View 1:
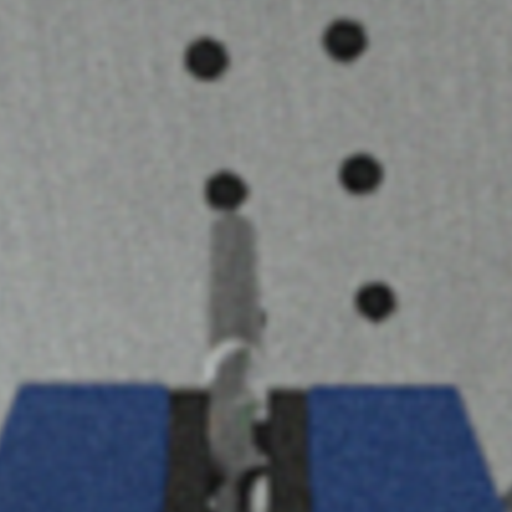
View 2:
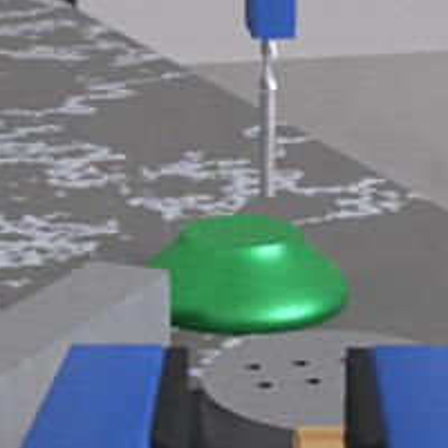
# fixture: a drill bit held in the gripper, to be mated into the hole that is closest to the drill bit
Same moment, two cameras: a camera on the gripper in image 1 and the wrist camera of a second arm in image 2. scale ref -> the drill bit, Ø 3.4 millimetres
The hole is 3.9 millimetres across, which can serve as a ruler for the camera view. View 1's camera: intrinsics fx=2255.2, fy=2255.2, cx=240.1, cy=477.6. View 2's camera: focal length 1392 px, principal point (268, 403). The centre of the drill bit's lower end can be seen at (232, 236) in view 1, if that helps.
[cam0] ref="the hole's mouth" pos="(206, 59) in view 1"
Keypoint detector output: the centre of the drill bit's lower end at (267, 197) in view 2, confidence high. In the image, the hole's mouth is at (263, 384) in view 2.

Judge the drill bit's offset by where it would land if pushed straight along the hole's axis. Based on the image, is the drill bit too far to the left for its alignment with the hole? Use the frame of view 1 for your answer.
No
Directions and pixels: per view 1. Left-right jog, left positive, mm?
3 mm
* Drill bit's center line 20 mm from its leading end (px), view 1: (234, 344)
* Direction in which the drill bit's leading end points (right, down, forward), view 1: [-0.01, -0.42, 0.91]
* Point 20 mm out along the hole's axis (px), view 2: (264, 305)
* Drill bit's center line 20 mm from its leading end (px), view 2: (267, 108)
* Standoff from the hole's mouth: 45 mm
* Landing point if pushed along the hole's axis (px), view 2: (265, 380)
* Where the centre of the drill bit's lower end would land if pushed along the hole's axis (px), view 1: (238, 66)
